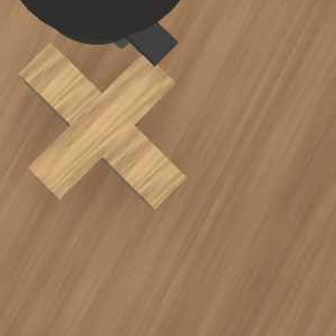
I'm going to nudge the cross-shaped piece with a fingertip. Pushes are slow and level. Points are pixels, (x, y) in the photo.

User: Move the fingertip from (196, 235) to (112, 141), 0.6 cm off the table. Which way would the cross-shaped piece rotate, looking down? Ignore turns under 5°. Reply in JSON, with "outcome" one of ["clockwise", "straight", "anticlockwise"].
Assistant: {"outcome": "straight"}
